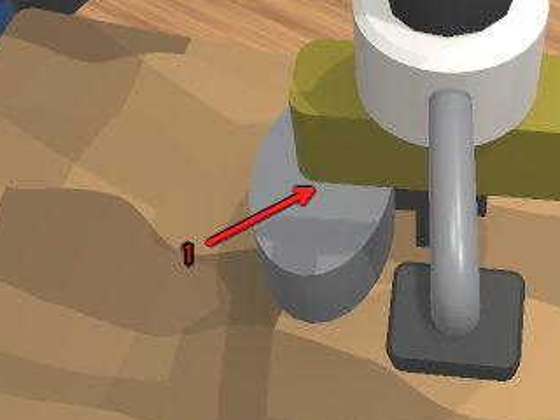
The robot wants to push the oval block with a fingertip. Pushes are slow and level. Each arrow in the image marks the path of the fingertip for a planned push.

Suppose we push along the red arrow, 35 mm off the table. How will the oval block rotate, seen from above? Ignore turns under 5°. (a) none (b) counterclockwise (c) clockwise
a
